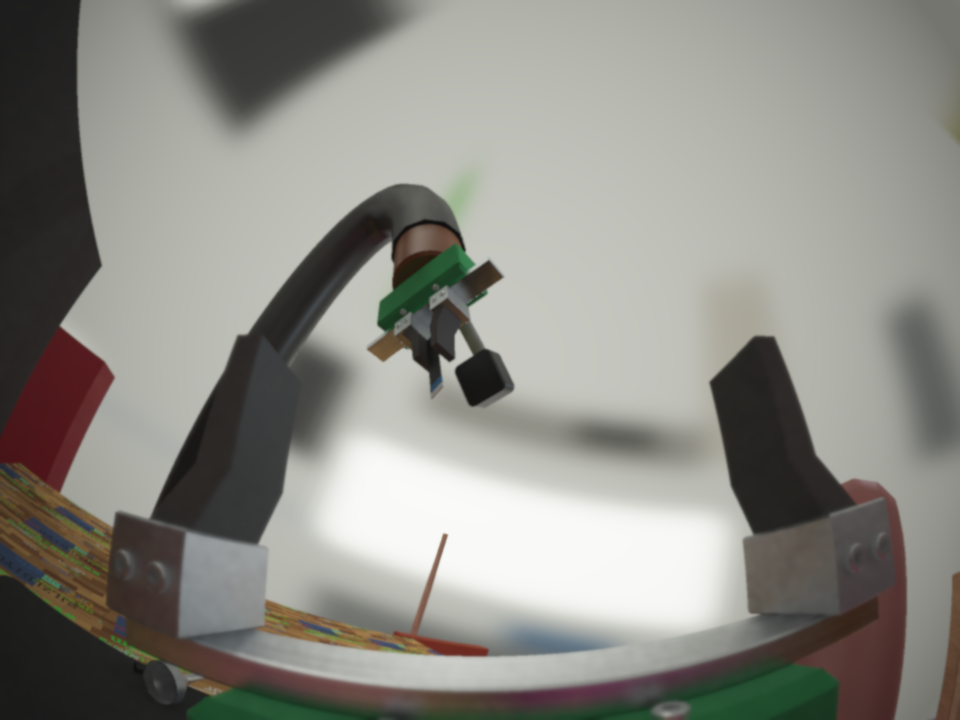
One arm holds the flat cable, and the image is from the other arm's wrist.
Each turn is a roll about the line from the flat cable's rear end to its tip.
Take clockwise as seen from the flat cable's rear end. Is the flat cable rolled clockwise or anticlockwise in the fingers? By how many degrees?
clockwise, 16°
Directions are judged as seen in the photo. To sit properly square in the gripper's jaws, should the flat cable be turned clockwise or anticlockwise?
clockwise
